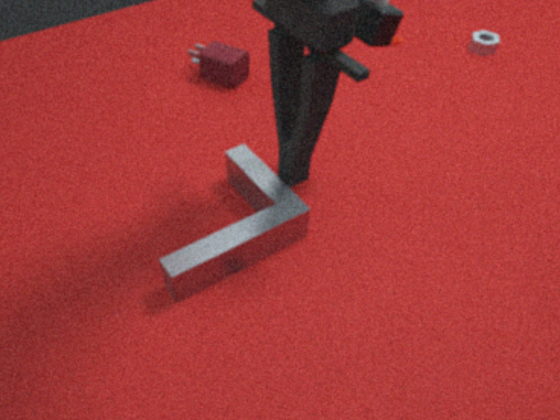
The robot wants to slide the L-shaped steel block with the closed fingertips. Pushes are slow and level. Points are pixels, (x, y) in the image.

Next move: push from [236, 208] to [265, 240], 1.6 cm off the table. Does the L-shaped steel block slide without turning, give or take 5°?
Yes
